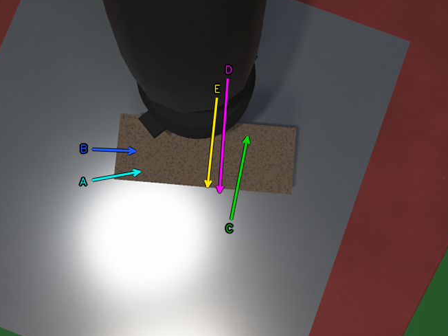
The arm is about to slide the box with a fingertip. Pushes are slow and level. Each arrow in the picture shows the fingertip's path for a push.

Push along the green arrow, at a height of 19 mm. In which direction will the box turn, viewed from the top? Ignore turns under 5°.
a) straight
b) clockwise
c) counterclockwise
c
